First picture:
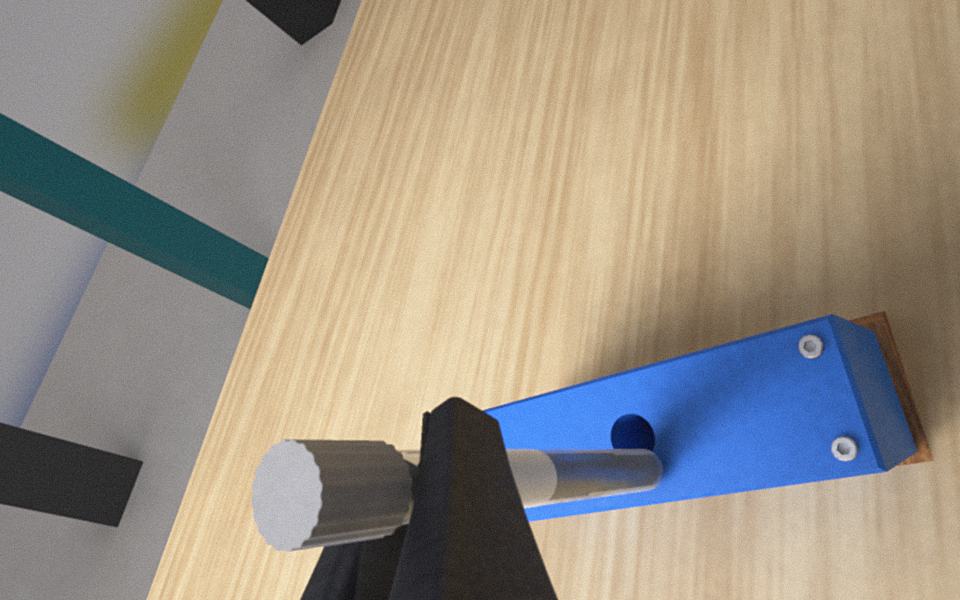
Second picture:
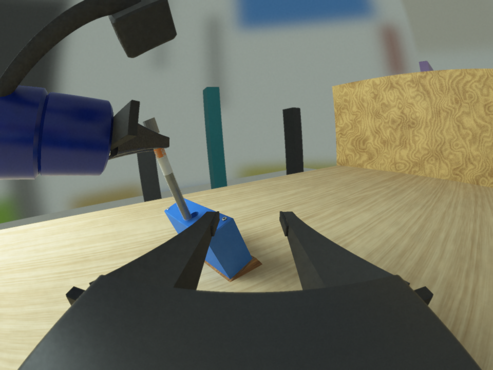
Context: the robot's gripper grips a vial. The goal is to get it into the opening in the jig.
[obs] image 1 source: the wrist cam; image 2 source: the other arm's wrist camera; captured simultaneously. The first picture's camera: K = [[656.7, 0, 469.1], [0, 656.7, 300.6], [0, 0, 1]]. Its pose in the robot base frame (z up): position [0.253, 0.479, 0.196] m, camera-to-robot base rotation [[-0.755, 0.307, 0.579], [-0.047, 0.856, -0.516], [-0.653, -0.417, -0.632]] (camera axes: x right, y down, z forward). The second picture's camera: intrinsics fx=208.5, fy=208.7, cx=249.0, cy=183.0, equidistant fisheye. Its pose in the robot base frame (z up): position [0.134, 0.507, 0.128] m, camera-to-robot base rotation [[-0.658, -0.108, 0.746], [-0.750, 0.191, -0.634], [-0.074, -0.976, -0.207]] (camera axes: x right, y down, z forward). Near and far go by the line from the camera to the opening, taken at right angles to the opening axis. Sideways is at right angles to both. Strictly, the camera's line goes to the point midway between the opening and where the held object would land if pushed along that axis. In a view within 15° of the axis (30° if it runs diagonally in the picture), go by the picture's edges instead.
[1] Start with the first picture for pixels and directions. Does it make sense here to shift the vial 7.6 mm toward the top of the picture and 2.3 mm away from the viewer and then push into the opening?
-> Not yet. Swing the vial's back end 3.2 deg toward the bottom of the picture and 3.9 deg away from the viewer, pivoting on its tip. Then make that move, and slide it straight in.
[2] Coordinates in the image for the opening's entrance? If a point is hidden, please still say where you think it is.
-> (632,438)
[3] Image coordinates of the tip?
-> (645,469)
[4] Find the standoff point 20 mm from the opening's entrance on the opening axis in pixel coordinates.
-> (591,443)
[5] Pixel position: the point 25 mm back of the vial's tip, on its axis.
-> (598,472)
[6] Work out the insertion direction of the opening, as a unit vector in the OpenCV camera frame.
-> [0.63, 0.11, 0.77]
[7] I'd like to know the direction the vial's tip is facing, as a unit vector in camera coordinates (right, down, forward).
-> [0.59, 0.18, 0.79]
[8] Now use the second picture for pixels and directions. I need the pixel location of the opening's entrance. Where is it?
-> (193,214)
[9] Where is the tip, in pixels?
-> (188,218)
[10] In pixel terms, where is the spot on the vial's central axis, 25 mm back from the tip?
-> (178,197)
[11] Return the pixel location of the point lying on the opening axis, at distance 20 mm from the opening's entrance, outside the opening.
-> (185,198)
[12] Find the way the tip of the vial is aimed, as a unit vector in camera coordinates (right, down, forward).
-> [0.24, 0.87, 0.43]
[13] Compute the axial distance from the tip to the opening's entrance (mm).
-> 1.8
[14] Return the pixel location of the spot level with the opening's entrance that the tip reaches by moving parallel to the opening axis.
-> (188,219)
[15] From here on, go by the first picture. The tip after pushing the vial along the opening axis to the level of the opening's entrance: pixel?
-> (648,469)
